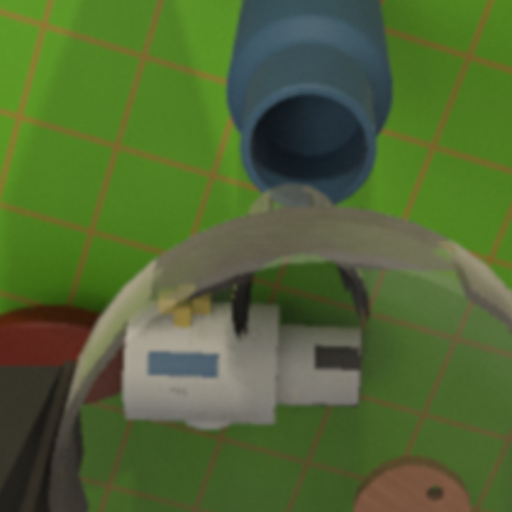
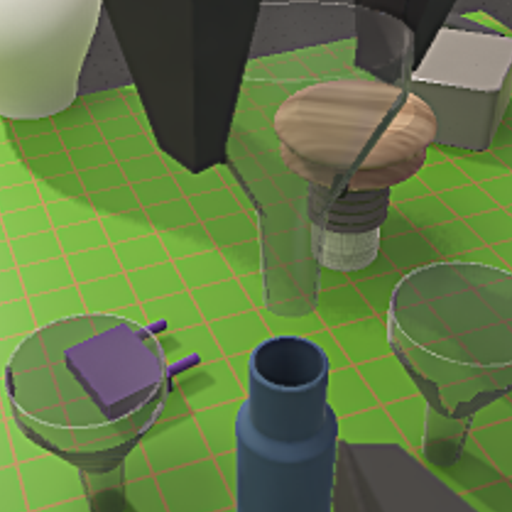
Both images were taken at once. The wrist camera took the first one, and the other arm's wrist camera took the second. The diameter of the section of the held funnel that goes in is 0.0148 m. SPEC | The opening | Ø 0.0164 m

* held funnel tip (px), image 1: (292, 228)
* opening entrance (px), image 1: (308, 149)
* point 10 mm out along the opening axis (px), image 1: (307, 178)
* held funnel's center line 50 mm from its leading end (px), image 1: (313, 437)
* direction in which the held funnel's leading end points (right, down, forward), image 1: [-0.06, -0.29, 0.96]
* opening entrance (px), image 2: (288, 361)
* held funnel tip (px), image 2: (290, 301)
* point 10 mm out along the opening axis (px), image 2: (290, 331)
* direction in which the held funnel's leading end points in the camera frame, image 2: [0.07, 0.83, 0.55]
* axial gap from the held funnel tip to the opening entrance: 21.3 mm
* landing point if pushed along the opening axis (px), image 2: (288, 369)
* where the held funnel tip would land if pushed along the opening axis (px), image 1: (295, 160)
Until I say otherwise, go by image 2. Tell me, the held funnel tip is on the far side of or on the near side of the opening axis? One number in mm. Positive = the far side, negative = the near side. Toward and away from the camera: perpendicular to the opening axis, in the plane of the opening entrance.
-2.5
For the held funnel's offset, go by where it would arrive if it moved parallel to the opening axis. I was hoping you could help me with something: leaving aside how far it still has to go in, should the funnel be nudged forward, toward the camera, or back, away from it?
back
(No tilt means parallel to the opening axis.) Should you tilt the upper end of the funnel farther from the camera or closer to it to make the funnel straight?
closer
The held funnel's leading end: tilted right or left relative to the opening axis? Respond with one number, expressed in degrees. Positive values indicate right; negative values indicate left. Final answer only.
1
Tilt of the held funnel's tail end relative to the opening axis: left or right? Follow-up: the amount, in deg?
left, 1 degree
